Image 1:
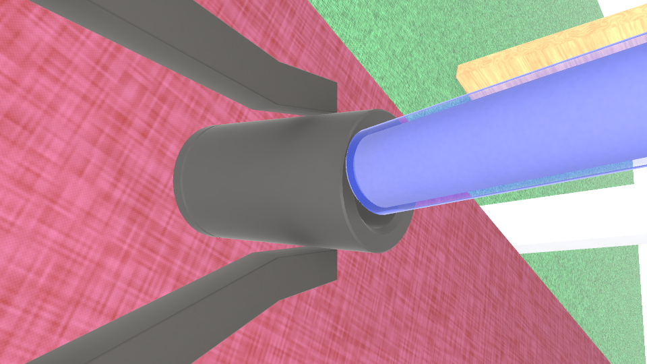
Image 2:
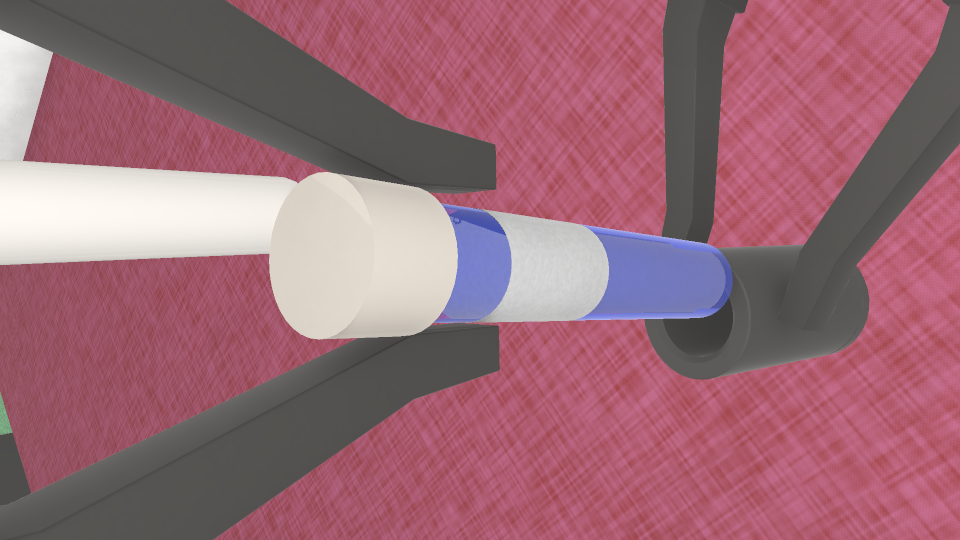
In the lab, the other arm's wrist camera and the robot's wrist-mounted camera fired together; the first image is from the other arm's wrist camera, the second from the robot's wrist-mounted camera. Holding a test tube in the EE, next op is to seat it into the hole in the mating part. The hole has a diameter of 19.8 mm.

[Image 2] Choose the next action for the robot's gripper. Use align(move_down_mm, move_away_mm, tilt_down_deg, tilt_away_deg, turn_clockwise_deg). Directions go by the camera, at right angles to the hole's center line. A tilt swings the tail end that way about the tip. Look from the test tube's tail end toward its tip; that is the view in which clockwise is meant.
align(7.5, 5.0, 3, 13, 0)
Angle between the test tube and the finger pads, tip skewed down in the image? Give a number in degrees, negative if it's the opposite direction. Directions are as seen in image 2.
4
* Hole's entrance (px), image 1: (383, 181)
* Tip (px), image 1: (373, 172)
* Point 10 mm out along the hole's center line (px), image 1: (427, 181)
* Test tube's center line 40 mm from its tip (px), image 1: (590, 115)
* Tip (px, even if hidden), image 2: (698, 280)
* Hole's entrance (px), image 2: (692, 314)
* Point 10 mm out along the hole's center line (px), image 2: (664, 317)
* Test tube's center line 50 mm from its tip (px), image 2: (571, 272)
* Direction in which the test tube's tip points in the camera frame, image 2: [0.64, 0.04, 0.76]
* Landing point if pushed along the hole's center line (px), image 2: (707, 279)
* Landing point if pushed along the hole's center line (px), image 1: (359, 172)
